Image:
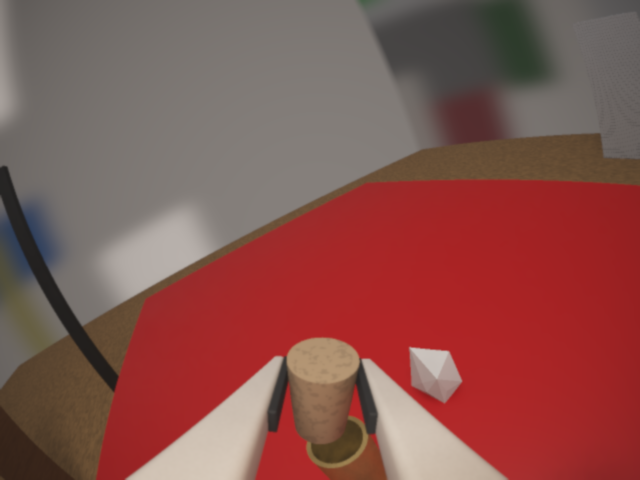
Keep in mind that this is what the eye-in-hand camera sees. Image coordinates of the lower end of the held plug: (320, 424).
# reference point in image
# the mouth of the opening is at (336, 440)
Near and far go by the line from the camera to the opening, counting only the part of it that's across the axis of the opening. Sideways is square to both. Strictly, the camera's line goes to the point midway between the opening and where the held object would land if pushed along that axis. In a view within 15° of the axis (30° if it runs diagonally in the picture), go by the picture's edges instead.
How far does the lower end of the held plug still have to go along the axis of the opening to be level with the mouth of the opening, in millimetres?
13.4 mm
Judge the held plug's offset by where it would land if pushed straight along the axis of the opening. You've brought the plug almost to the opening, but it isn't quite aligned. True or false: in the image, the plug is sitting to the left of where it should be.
True
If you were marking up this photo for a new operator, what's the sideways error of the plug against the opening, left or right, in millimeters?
Left, 1.4 mm
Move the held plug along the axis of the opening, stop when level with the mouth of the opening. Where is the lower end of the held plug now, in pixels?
(331, 439)
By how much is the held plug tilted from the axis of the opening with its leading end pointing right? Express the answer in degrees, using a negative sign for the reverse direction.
-21
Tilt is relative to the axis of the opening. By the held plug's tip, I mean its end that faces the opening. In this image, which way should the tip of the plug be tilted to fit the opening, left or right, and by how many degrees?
Right, 21 degrees
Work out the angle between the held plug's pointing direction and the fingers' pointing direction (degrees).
74°
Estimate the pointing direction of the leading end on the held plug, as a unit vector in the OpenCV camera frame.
[-0.03, 0.95, 0.30]
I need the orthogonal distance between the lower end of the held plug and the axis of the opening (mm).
2.3 mm
